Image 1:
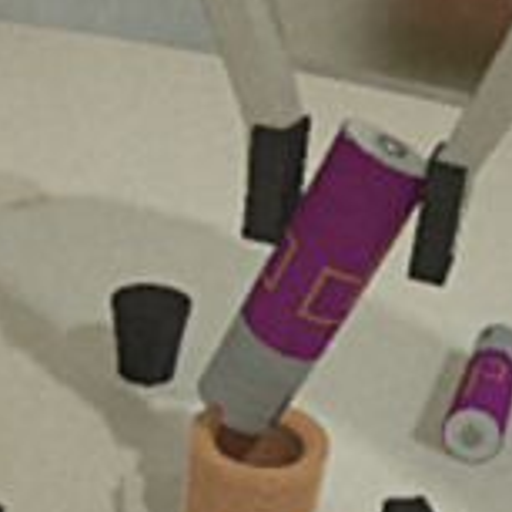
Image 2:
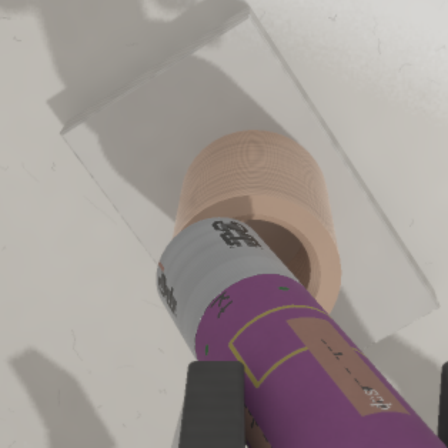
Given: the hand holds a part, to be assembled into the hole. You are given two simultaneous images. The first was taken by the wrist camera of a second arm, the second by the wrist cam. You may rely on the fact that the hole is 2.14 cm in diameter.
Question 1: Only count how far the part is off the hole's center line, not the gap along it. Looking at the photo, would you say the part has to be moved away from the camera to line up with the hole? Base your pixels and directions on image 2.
Yes
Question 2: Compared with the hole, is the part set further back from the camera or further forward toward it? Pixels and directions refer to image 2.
Further forward
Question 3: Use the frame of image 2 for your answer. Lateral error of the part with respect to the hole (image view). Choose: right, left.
Left
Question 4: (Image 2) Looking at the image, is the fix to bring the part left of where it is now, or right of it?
The fix is to bring it right.
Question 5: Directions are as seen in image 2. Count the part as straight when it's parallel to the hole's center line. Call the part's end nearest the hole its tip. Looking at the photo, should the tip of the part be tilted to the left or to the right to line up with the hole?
To the right.
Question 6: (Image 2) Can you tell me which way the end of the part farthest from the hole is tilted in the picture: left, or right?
Right
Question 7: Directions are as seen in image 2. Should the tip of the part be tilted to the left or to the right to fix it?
The tip should be tilted to the right.
